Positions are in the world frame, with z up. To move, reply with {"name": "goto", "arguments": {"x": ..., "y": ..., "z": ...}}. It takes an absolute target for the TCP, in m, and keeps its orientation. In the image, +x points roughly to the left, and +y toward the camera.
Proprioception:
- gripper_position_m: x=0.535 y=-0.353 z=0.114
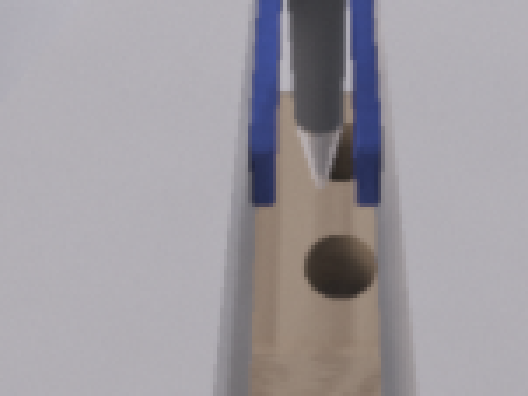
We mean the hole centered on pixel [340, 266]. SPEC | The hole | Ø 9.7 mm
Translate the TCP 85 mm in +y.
{"name": "goto", "arguments": {"x": 0.535, "y": -0.268, "z": 0.114}}
